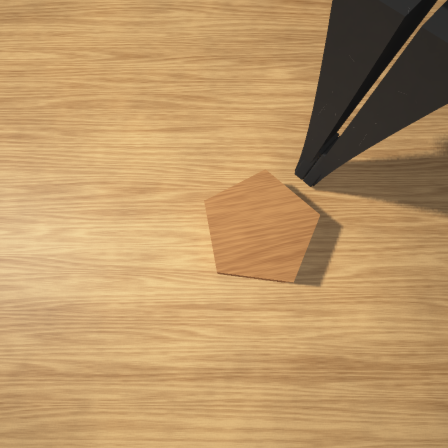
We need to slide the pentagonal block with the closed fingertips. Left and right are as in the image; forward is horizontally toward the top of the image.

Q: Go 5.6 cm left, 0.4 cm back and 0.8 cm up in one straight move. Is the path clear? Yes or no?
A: No
